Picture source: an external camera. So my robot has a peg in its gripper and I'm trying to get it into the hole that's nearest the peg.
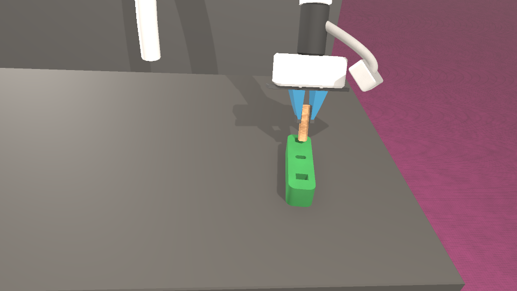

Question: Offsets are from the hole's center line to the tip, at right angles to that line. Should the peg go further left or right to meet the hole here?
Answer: left

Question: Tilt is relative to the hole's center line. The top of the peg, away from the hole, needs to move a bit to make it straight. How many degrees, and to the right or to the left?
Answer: 4.2° to the right

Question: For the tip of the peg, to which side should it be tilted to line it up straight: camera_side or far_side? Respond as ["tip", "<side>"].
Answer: ["tip", "far_side"]

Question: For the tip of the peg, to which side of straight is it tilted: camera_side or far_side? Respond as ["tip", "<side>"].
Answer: ["tip", "camera_side"]

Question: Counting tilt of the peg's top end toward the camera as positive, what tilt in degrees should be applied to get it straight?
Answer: 20.3°
